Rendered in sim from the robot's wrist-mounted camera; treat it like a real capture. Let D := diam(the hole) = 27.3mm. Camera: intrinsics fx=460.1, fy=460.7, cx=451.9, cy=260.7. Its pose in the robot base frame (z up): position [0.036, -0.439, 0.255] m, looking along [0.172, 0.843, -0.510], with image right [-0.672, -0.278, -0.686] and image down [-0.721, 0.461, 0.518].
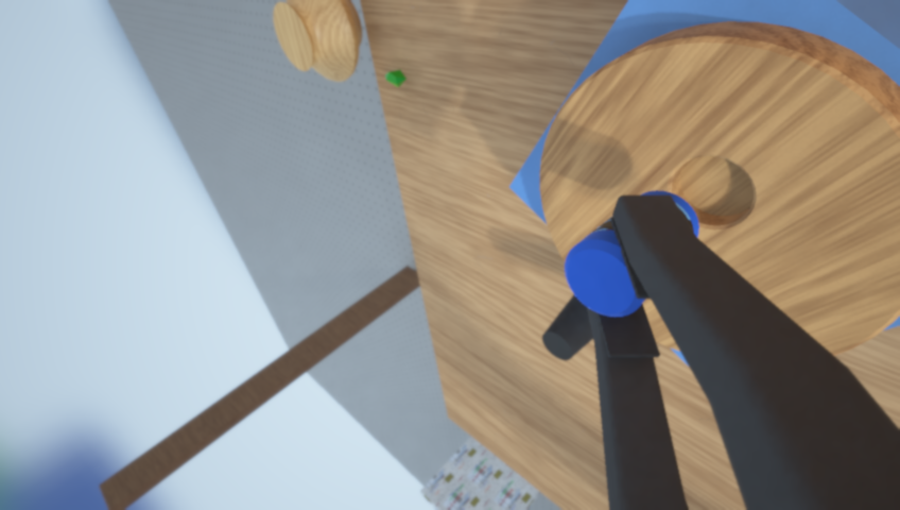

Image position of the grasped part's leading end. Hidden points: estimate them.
[662, 222]
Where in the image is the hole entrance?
[709, 193]
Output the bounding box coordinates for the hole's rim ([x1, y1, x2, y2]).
[670, 157, 752, 227]
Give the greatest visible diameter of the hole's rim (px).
83 px
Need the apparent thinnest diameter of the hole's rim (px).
68 px
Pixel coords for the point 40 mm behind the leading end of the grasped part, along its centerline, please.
[606, 275]
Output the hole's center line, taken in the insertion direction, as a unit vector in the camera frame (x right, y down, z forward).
[0.69, -0.52, 0.51]
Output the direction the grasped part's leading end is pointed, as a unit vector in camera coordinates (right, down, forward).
[0.68, -0.43, 0.60]
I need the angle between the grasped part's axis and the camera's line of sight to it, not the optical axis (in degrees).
31°
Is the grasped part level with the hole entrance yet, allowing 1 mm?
no
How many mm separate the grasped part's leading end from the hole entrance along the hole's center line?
25.2 mm
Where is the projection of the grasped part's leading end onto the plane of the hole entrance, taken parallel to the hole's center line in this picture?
[693, 189]
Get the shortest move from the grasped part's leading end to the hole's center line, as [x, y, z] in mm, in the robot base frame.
[-4.3, -2.9, 0.0]
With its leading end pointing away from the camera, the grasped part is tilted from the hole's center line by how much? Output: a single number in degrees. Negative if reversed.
+7
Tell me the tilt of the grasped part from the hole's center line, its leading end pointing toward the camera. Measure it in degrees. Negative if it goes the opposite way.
-7
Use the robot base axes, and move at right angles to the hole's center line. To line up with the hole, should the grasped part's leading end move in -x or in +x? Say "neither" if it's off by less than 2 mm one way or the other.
-x
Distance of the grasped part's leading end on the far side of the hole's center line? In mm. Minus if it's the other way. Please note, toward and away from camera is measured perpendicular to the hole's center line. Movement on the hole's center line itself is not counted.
+2.3
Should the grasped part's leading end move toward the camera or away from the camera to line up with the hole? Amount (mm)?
toward, 2.3 mm
